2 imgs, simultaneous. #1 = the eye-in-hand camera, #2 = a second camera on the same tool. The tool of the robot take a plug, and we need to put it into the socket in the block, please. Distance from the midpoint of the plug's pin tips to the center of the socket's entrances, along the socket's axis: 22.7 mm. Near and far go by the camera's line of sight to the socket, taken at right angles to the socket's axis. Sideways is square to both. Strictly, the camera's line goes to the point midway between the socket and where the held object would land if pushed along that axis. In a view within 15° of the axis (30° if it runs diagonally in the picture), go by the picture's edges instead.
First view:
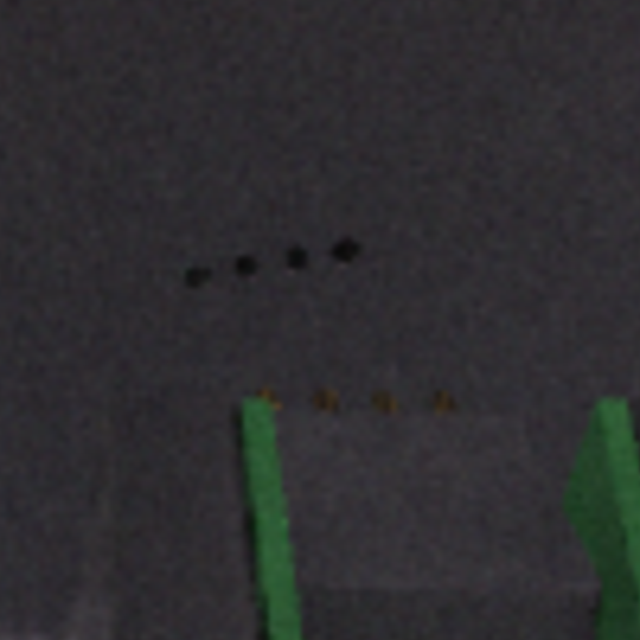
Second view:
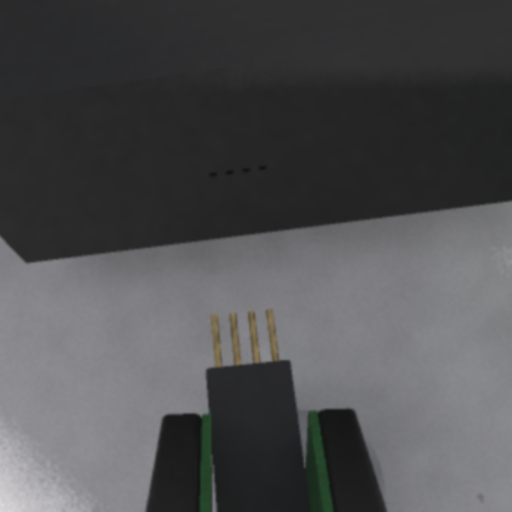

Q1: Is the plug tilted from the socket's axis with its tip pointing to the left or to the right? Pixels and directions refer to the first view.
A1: Right
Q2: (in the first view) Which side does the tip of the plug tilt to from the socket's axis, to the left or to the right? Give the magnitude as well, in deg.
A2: Right, 2°
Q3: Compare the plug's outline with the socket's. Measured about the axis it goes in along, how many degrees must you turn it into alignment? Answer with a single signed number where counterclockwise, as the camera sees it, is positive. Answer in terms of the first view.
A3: +10 degrees
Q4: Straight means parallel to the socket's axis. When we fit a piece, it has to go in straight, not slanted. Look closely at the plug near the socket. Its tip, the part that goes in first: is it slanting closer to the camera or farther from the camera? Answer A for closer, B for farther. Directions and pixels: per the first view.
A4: B
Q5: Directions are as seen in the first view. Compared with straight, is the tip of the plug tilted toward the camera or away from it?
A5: The tip is tilted 2° away from the camera.
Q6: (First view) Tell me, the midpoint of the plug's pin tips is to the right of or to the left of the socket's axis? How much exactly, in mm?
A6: Right, 0.7 mm
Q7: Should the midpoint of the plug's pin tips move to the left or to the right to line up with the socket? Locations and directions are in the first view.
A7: Left
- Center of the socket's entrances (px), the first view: (271, 263)
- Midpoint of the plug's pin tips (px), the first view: (353, 399)
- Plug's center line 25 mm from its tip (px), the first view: (427, 596)
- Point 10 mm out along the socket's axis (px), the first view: (298, 320)
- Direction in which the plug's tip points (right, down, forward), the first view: [0.07, -0.36, 0.93]
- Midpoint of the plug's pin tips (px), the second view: (241, 313)
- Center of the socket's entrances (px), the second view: (238, 171)
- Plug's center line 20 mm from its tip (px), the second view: (258, 466)
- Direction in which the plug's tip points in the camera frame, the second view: [-0.12, -0.85, 0.51]
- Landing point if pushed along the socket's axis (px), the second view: (233, 172)
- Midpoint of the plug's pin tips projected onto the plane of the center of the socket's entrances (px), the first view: (284, 261)
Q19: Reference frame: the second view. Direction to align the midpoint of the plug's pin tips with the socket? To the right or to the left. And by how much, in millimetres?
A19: Right, 0.7 mm
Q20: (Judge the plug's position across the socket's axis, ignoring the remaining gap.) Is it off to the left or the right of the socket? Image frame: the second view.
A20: left
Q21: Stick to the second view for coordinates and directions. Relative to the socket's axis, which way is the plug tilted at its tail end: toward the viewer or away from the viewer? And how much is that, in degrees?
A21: Away, 1°
